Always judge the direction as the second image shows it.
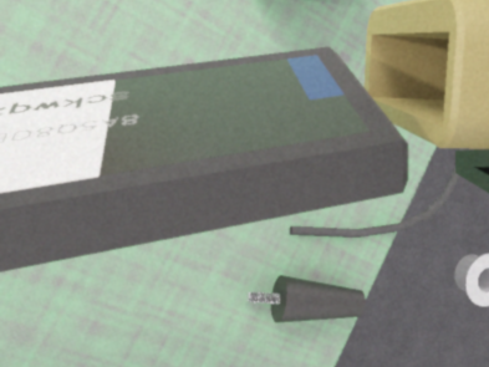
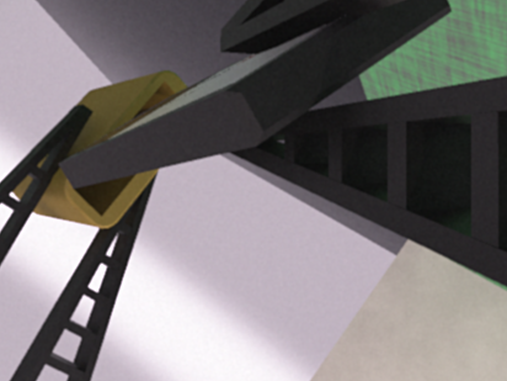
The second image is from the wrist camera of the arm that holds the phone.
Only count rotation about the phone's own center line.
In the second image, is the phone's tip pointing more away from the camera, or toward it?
away
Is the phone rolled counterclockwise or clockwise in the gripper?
counterclockwise
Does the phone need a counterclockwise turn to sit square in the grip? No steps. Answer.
no
